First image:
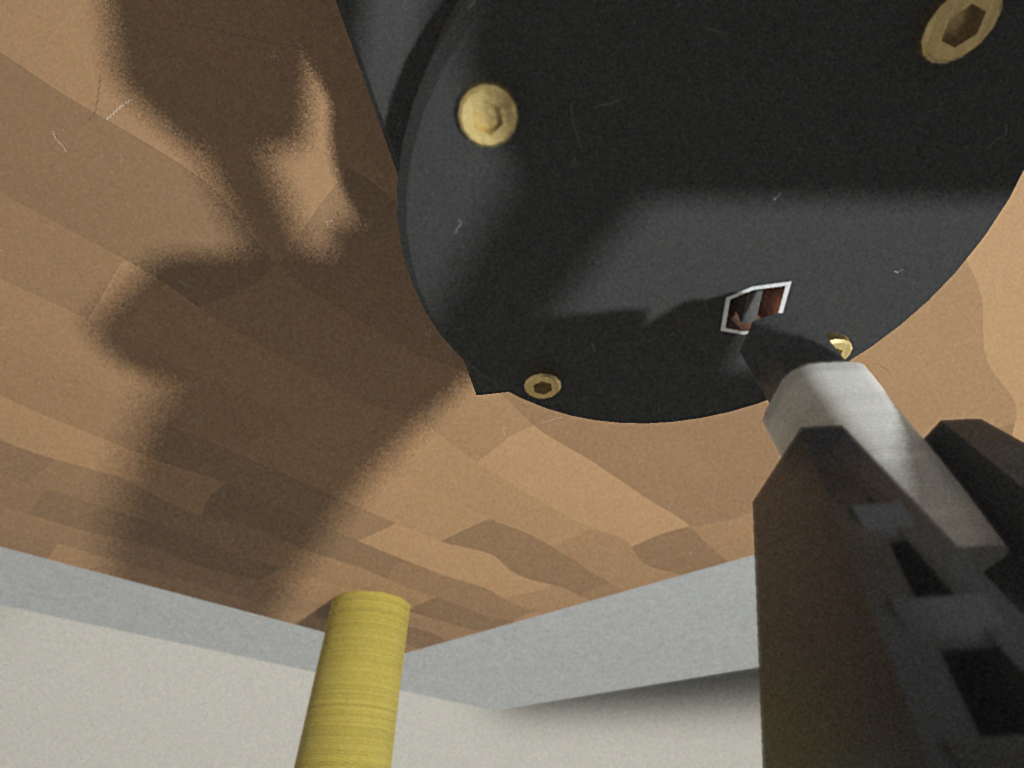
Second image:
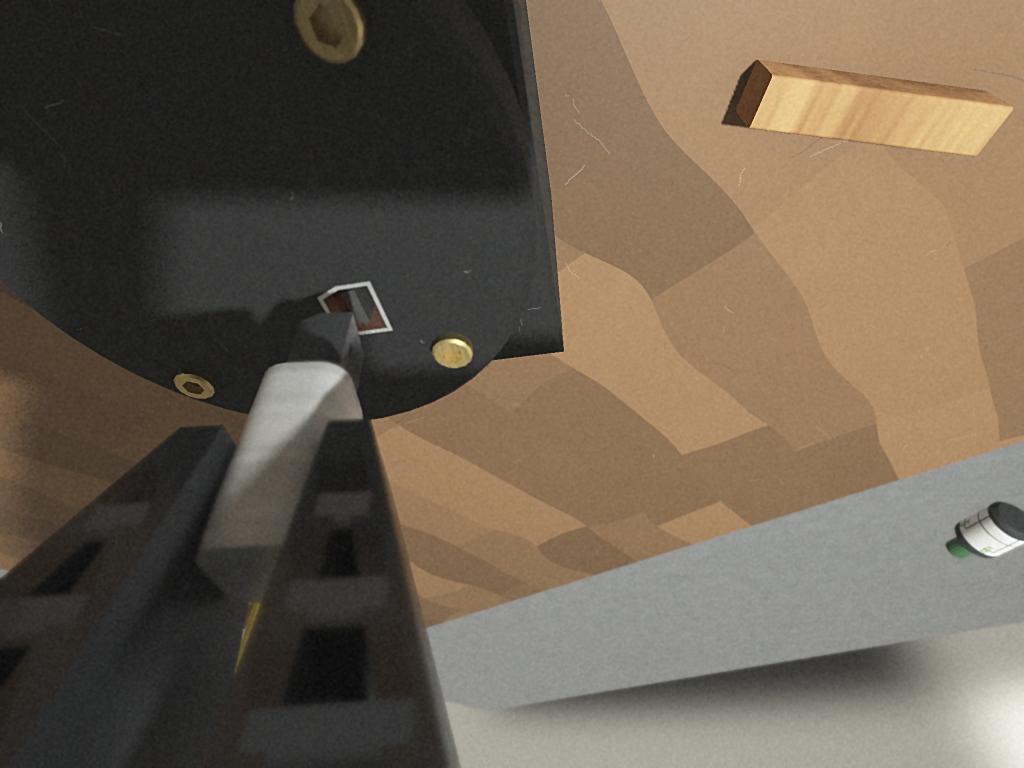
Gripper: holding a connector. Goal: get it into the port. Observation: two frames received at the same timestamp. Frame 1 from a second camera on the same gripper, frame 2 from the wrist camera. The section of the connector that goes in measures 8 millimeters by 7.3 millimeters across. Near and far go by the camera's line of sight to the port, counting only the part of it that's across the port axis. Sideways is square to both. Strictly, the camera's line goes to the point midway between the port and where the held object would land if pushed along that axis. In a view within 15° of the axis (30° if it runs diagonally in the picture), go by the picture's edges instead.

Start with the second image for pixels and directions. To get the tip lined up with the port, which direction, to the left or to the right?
Right
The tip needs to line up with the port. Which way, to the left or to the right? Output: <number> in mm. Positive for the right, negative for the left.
1.7
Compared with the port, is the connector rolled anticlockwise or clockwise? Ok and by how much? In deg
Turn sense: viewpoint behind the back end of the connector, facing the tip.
Clockwise, 10.8 degrees
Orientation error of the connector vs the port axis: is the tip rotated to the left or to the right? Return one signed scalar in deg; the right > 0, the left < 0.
-2.8
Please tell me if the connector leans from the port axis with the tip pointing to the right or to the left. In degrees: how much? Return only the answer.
Left, 2.8 degrees
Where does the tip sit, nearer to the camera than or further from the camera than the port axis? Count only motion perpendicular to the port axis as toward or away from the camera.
Nearer
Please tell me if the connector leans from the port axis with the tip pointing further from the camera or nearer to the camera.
Further
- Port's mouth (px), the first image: (753, 310)
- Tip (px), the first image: (770, 334)
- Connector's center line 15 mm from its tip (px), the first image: (821, 413)
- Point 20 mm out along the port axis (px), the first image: (799, 409)
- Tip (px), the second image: (333, 334)
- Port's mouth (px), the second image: (354, 310)
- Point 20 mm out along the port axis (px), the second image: (321, 409)
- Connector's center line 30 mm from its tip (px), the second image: (281, 522)
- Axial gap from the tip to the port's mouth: 8.0 mm
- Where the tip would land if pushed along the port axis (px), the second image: (345, 299)
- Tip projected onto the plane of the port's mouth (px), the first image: (753, 299)
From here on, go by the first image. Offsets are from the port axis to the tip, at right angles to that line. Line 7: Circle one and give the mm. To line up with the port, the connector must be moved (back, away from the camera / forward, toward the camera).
Back, away from the camera, 2.3 mm
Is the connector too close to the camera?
Yes.
